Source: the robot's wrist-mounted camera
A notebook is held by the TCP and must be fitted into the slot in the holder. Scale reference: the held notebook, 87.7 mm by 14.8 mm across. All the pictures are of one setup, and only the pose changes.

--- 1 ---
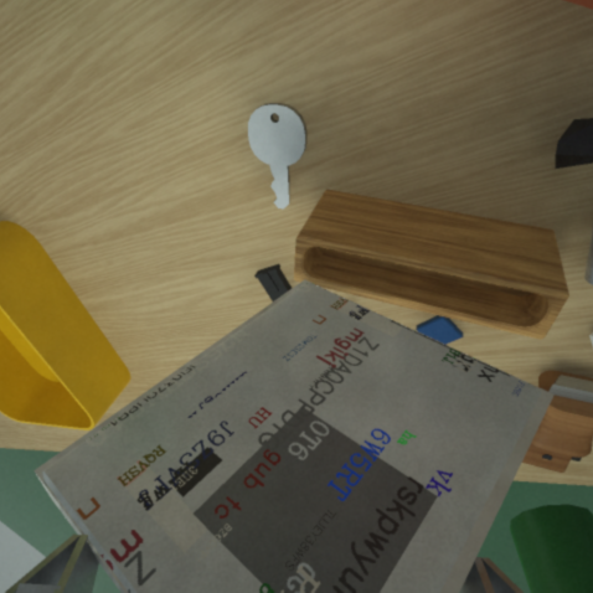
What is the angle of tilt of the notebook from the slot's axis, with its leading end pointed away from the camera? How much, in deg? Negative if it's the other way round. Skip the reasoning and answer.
3
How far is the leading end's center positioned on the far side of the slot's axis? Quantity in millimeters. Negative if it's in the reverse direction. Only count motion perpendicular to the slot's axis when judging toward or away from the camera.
4.3
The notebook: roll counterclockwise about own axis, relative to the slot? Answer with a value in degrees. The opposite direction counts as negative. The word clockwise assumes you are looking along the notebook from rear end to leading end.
4
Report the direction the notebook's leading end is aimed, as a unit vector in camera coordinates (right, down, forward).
[0.66, -0.46, 0.59]
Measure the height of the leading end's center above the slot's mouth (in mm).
25.8 mm

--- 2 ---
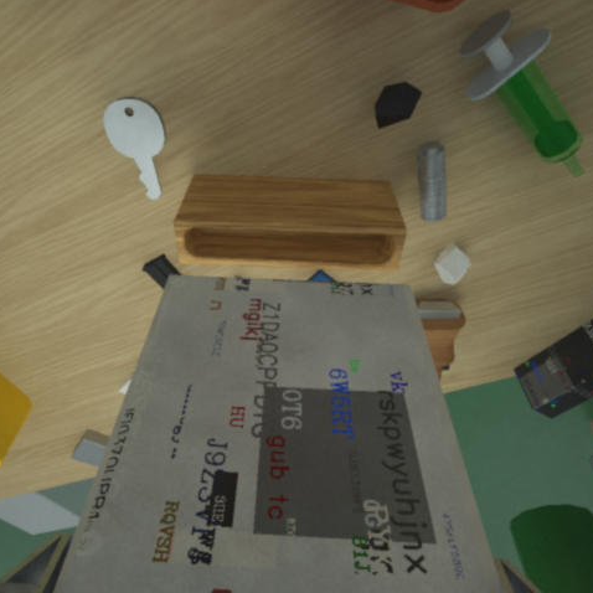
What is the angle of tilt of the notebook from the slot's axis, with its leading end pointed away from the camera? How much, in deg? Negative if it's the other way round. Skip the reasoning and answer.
0
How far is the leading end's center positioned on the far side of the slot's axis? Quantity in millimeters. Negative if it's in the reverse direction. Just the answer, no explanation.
0.0
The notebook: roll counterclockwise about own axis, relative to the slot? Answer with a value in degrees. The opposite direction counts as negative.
0
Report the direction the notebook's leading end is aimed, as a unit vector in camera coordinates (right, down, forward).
[0.05, -0.65, 0.76]
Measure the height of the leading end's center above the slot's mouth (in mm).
29.6 mm

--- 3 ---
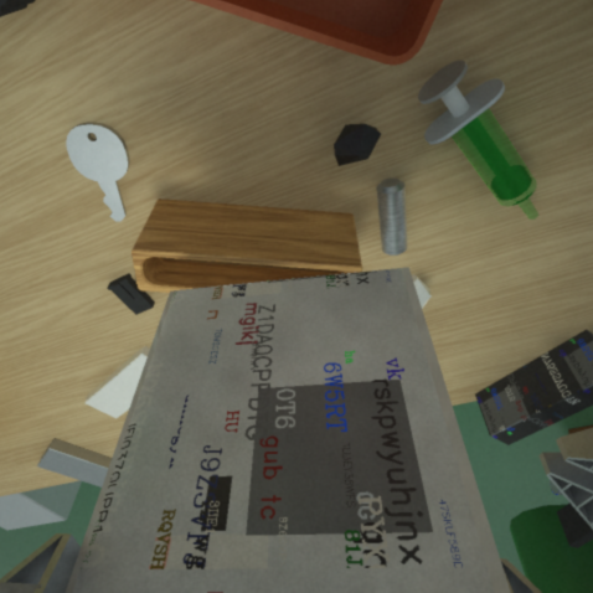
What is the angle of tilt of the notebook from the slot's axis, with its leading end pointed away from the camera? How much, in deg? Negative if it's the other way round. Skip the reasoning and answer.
0
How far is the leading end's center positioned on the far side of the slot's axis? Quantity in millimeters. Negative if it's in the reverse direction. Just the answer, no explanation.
-12.7
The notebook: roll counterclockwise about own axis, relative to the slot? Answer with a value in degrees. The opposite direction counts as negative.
13
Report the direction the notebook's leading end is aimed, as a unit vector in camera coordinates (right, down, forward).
[0.05, -0.65, 0.76]
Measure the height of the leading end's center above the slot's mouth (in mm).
21.1 mm
